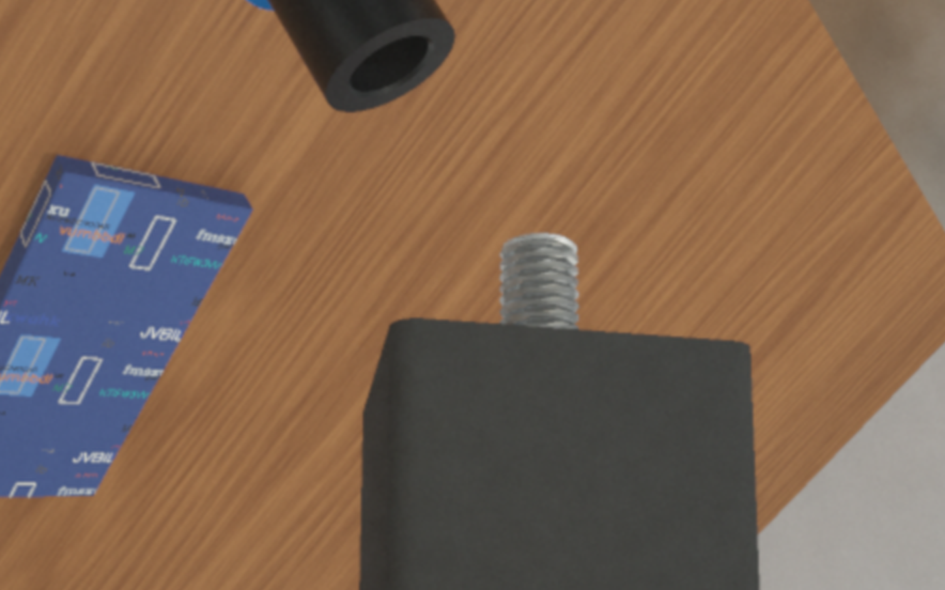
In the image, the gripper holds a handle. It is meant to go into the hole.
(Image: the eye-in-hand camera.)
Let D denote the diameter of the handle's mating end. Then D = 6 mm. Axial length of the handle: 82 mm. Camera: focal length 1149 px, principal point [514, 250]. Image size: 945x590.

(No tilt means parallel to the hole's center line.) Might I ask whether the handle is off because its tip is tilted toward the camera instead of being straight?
No
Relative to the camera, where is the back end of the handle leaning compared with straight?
Toward the camera
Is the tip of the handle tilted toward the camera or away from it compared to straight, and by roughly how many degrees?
Away from the camera, 12°
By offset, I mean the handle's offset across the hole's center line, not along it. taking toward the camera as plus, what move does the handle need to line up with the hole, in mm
+2 mm
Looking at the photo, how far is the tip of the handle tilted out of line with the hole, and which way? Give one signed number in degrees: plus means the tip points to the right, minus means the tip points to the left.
29°
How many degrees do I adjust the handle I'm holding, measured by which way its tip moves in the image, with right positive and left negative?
-29°
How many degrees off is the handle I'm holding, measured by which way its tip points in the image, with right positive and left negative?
29°
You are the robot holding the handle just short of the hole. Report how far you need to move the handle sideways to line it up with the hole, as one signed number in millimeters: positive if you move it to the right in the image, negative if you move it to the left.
-2 mm
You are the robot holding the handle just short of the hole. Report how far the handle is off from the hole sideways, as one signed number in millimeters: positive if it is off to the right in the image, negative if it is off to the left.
+2 mm
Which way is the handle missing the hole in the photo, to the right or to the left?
It's missing it to the right.
